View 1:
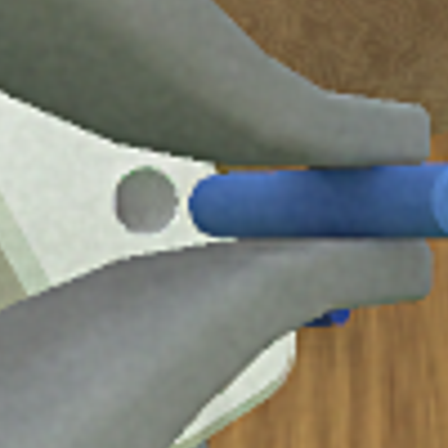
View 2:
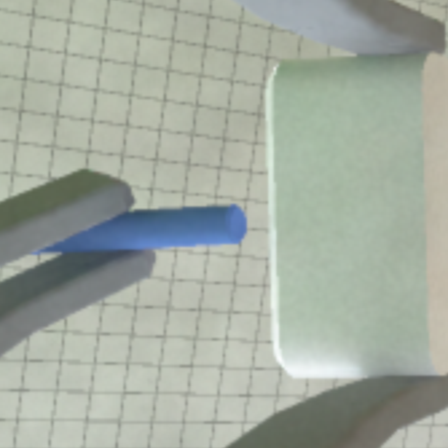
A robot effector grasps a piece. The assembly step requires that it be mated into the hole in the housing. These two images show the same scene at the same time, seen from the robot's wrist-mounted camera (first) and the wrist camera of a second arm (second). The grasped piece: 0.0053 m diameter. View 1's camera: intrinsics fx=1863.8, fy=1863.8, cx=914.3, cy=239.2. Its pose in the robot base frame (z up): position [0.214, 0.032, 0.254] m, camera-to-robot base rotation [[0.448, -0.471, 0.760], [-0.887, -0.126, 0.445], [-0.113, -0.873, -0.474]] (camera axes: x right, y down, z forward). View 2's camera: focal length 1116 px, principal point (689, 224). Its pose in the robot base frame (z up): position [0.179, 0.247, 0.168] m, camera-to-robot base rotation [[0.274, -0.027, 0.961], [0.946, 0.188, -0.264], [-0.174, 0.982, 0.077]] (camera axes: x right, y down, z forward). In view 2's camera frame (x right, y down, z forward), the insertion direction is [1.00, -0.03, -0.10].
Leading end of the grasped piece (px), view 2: (239, 224)
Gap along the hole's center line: 9.6 mm
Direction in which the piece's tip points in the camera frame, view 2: [0.99, -0.05, -0.11]
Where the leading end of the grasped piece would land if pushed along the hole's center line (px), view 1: (159, 204)

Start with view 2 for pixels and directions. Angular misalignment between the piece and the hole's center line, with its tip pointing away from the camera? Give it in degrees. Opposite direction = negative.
-1
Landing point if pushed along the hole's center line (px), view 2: (308, 222)
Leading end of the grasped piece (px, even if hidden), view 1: (216, 206)

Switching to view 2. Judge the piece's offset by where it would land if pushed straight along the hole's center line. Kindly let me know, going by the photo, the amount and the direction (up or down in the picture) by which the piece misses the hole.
Up, 0.7 mm

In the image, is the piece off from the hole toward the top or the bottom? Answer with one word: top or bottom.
top
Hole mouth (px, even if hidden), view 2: (306, 227)
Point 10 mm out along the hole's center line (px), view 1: (205, 203)
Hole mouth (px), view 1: (147, 201)

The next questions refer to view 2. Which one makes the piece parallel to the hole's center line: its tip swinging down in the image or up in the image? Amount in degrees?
Down, 1°

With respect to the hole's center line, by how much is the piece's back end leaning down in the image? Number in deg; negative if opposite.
1

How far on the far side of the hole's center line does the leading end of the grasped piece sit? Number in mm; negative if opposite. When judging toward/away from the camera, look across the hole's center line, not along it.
0.9

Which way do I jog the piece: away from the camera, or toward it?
toward
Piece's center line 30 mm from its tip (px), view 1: (425, 201)

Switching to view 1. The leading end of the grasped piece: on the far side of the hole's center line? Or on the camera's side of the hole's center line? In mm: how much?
Far side, 1.1 mm

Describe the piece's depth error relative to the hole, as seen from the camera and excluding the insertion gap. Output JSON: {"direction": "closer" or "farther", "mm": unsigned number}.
{"direction": "farther", "mm": 1.1}
